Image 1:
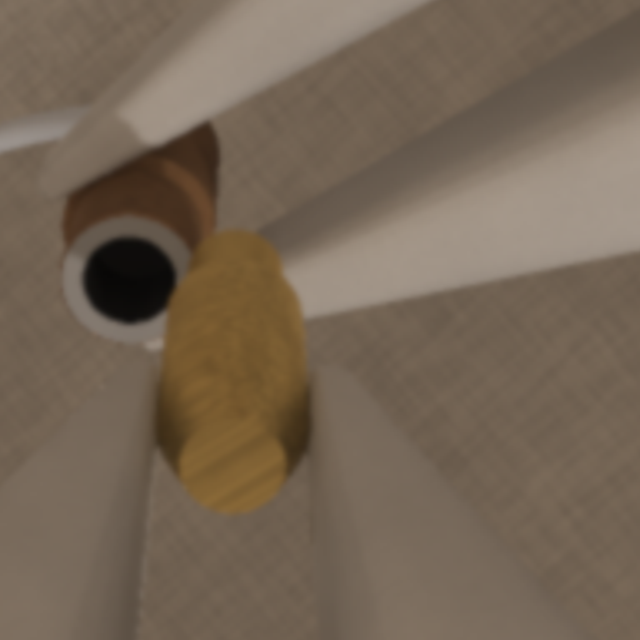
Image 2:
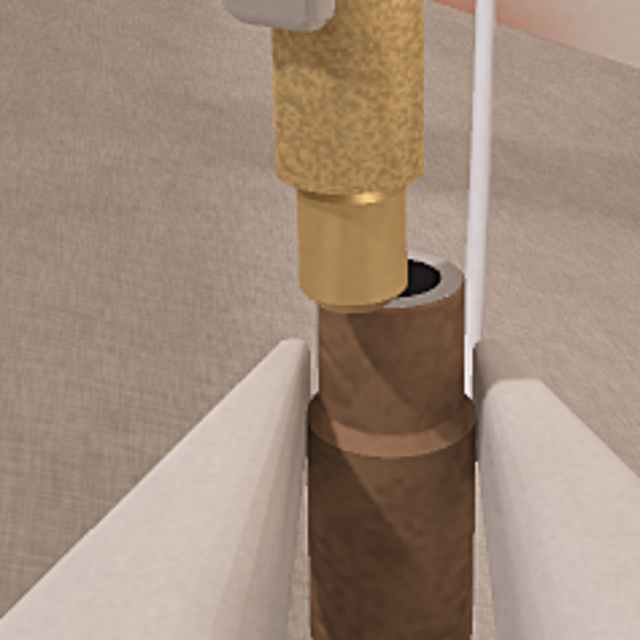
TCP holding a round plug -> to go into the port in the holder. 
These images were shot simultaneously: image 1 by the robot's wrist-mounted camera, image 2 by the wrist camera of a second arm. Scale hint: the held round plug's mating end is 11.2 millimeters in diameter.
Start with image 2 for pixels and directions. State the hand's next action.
Shift the round plug 4.1 mm right and 12.4 mm to the far side. Then push it straight in.
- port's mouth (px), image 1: [129, 280]
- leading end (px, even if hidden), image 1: [235, 268]
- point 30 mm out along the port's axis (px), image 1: [108, 400]
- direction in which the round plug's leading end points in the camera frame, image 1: [-0.01, -0.29, 0.96]
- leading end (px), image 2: [353, 297]
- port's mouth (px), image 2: [391, 277]
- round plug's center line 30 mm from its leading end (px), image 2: [347, 14]
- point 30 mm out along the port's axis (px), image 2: [391, 19]
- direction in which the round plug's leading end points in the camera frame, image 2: [0.01, 0.97, 0.25]
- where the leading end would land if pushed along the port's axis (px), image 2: [354, 325]
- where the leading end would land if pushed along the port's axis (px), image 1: [235, 257]
